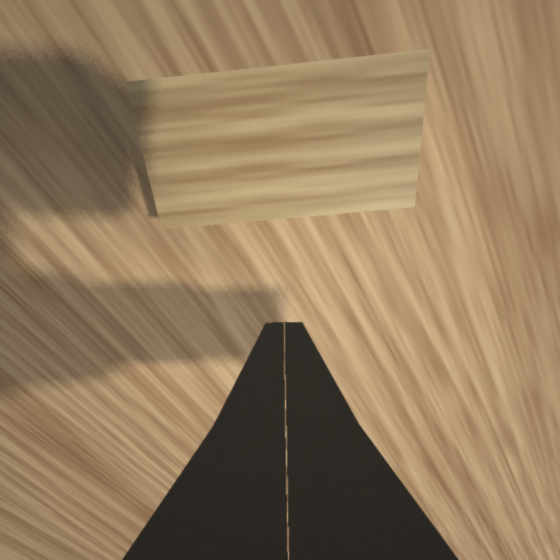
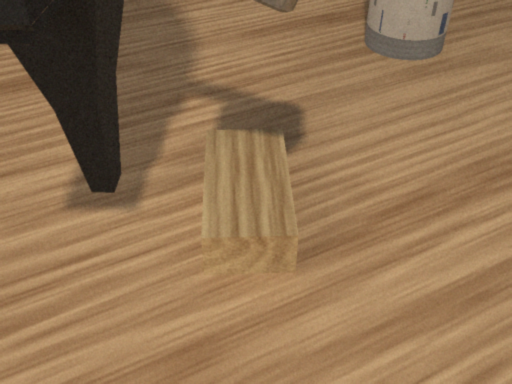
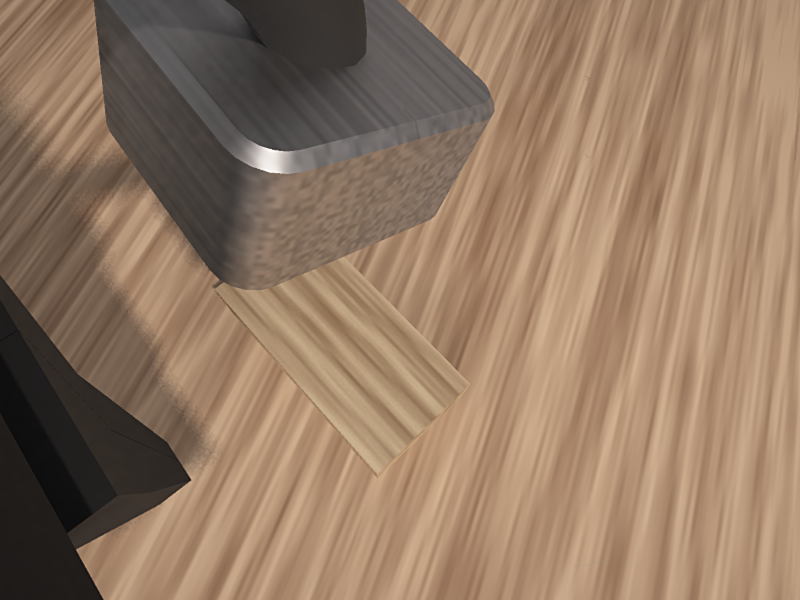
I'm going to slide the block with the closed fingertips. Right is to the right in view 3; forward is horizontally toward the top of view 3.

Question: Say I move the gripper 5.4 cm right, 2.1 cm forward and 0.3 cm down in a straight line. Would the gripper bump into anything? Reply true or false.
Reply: true
